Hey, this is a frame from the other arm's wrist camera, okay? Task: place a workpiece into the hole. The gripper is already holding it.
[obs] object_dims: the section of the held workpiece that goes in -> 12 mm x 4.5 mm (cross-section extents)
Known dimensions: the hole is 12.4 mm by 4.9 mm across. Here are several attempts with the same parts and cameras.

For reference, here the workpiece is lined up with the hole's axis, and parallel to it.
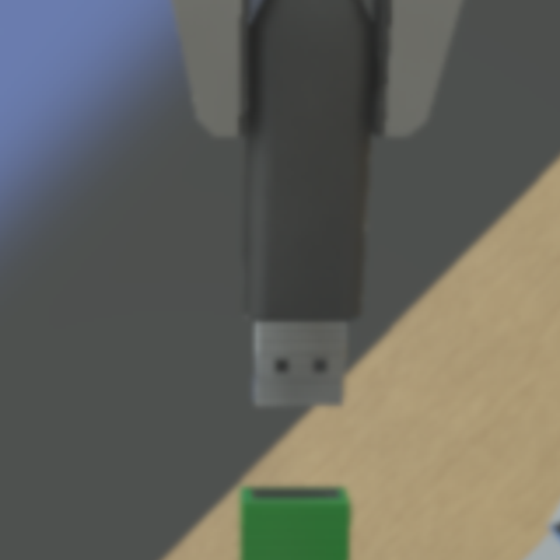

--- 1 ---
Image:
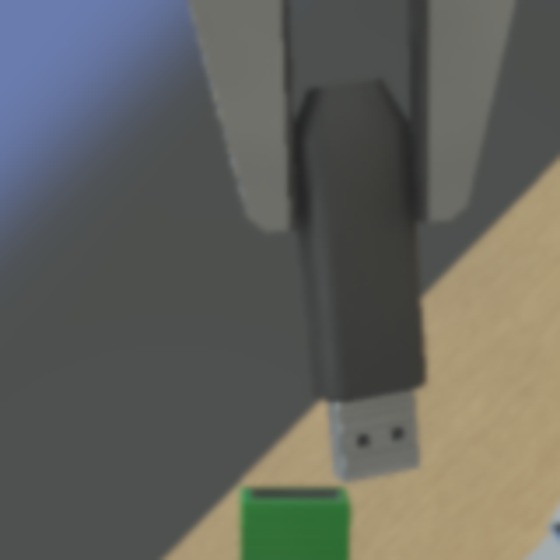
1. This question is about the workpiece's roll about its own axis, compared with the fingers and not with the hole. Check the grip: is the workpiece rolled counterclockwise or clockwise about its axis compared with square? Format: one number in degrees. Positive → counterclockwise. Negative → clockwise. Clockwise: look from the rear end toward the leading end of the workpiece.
17

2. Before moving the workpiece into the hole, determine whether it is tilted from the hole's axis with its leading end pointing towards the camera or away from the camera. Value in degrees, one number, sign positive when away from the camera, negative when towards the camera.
-2

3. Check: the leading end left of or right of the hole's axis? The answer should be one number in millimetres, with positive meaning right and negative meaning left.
12

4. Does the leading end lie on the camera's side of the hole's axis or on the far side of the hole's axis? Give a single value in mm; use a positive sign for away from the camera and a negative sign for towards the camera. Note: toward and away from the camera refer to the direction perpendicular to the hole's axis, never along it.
9

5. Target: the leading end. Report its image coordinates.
[377, 472]

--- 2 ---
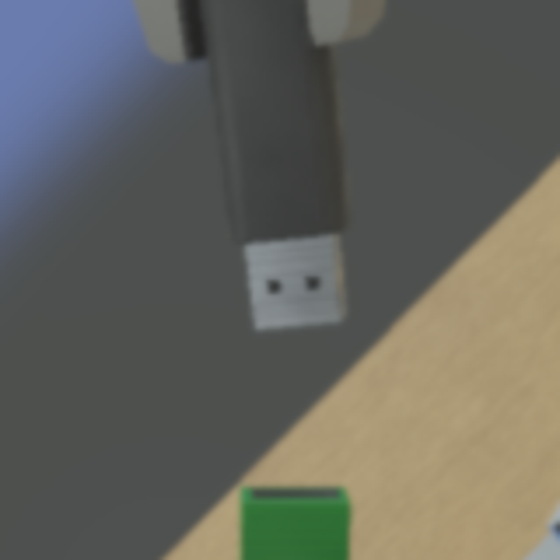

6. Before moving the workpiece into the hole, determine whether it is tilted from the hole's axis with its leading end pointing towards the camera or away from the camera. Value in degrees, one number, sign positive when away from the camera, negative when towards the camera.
1

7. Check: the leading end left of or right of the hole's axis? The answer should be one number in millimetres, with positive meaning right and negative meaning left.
0

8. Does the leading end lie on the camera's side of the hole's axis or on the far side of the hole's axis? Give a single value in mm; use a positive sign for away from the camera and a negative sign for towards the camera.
3

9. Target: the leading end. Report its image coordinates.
[301, 323]

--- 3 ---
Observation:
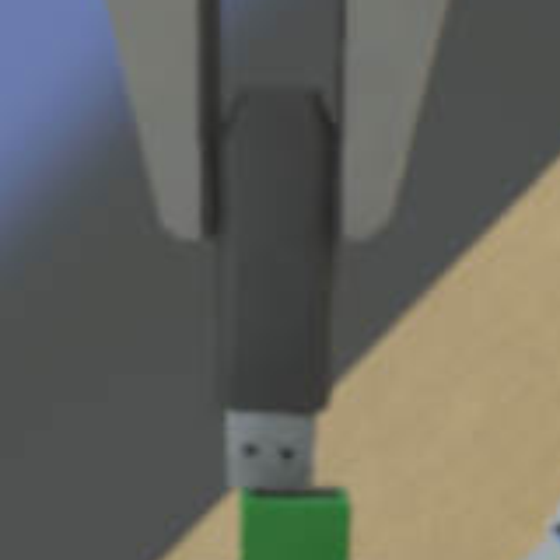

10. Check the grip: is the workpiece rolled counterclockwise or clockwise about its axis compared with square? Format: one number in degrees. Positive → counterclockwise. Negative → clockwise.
0

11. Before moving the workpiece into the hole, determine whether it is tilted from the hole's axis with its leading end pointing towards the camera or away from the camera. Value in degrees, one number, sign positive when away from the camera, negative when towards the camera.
4

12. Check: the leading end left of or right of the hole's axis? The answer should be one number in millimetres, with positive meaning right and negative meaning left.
-4

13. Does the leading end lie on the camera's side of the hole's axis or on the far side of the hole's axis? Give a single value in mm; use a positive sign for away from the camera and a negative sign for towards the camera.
3

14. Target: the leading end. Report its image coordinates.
[270, 484]

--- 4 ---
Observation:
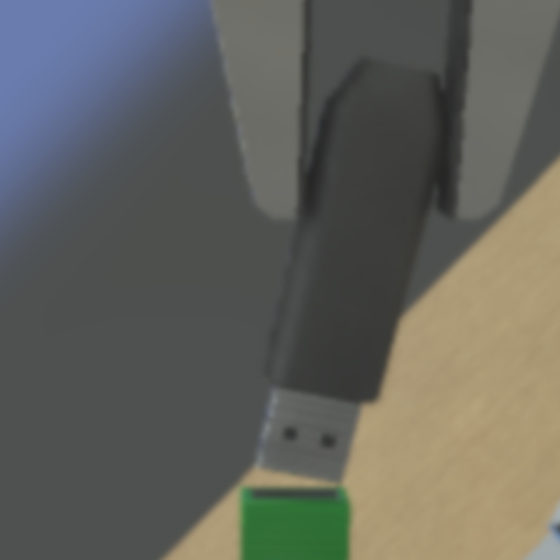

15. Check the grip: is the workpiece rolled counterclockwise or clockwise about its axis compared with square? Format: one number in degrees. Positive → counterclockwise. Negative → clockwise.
0

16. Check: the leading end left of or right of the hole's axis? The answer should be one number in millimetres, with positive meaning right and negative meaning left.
0

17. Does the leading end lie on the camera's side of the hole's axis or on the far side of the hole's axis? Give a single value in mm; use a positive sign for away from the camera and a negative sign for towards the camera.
-4

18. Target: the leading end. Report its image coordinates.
[298, 472]

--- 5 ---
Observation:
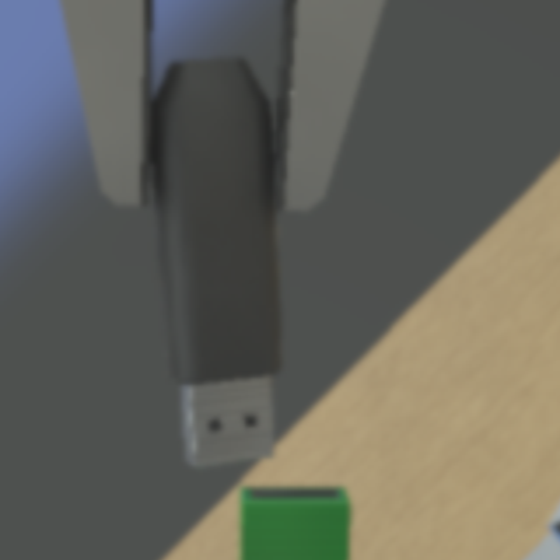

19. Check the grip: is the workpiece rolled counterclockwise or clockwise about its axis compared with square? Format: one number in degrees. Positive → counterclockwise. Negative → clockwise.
15

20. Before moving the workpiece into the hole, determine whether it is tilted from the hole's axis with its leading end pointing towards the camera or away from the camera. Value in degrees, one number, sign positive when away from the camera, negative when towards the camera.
-4

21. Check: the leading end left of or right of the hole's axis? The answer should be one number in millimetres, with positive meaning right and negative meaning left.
-9

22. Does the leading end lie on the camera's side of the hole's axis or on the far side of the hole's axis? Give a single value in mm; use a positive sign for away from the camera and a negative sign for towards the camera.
4

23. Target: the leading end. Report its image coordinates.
[230, 460]
